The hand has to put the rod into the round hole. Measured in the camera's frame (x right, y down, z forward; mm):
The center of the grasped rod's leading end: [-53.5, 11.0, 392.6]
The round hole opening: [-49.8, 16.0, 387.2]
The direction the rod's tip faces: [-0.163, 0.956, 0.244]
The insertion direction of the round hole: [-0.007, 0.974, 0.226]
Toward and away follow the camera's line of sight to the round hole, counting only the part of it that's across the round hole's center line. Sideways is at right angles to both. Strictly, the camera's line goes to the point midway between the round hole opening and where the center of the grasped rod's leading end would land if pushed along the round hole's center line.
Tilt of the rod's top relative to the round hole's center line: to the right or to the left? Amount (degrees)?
9° right
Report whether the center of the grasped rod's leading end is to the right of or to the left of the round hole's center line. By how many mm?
2.8 mm left
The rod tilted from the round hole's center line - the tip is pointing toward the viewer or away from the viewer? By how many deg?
2° away
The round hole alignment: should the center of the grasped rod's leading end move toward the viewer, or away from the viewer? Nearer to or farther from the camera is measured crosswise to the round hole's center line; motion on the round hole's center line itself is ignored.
toward
